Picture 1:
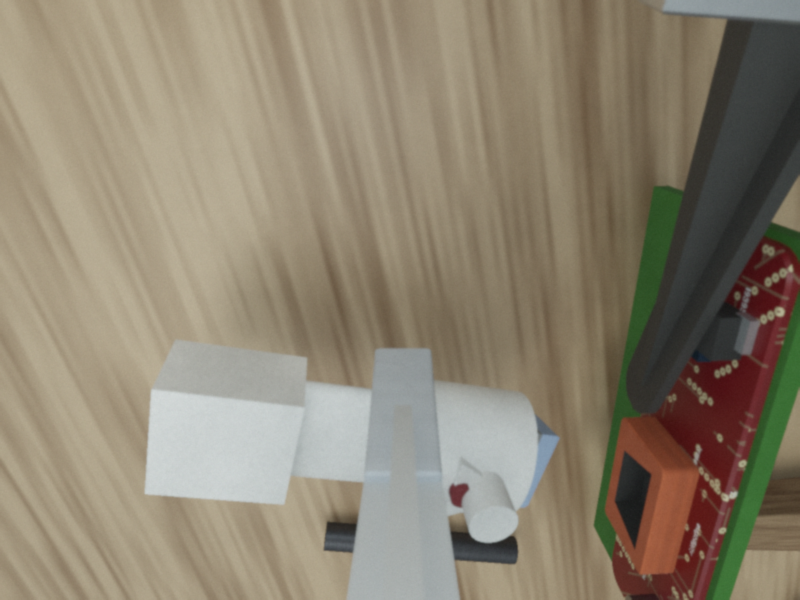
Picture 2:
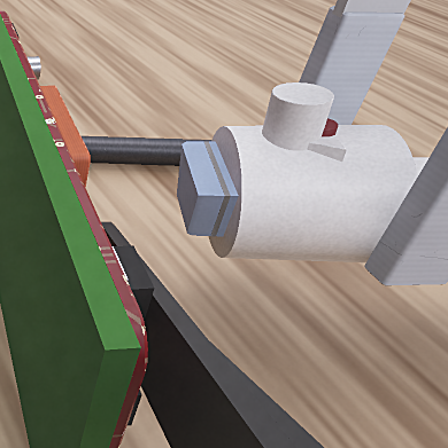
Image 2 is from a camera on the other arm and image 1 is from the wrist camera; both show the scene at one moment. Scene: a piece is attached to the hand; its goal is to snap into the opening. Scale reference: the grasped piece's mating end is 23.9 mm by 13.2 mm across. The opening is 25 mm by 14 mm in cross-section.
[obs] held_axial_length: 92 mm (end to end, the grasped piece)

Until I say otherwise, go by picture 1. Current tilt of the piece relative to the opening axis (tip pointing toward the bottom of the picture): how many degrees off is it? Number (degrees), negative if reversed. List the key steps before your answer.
Tip at [534, 455]
50 mm back along its center line: [346, 435]
If it were straight, that would be at [343, 462]
The difference has a component of 24.8 px toward the top of the picture
At about 4.16 px/mm, that's 24.8 / 4.16 = 6.0 mm
Its tail end leans asin(6.0 / 50) = 7° that way, so its tip points toward the bottom of the picture
=> 7
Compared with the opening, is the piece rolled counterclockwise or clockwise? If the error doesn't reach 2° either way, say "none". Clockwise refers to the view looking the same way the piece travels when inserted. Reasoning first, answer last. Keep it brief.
Across its tip, its midline runs from [520, 486] to [549, 421]
Matched to the opening, that would run from [521, 488] to [548, 419]
So it's rolled about 4° clockwise
=> Clockwise
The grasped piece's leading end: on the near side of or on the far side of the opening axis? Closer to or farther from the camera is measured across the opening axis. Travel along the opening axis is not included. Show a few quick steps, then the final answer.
Picture 1: tip at [534, 455], opening at [630, 494]
Picture 2: tip at [185, 191], opening at [65, 158]
Let g be the gap along the axis, d the offset away from picture 1's camera, and s the offset downward in picture 1
s ≈ -10.7 mm
In picture 1 it looks 21.6 mm out along the axis: 0.91 g + 0.41 d + 0.01 s = 21.6
In picture 2 it looks 26.9 mm out along the axis: 0.97 g - 0.25 d - 0.07 s = 26.9
Solving: g = 25.8 mm, d = -4.4 mm
=> Near side
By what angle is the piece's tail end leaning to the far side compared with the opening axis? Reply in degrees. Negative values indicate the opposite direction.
-13
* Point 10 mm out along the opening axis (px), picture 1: [593, 495]
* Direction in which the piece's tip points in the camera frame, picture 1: [0.96, 0.16, 0.22]
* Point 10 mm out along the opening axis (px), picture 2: [106, 155]
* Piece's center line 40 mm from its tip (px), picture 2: [380, 193]
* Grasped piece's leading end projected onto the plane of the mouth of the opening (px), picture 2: [75, 197]
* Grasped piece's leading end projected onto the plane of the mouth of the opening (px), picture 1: [631, 451]
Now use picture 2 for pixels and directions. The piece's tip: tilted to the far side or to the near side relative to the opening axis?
Far side
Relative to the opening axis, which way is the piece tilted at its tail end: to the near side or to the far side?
Near side
